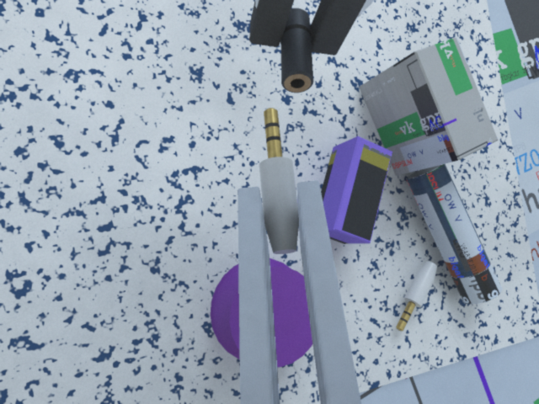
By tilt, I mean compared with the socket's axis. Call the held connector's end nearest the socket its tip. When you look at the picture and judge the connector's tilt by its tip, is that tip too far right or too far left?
The tip is too far left.
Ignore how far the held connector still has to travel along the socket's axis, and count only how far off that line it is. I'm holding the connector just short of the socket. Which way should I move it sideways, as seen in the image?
Right.
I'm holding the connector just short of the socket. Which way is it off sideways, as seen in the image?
Left.
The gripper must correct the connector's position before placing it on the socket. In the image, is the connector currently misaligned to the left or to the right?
To the left
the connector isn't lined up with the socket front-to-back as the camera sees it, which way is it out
forward, toward the camera
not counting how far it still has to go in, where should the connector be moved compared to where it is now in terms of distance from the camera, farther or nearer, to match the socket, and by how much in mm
farther, 2.5 mm
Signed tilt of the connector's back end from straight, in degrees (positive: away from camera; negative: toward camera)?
+8°
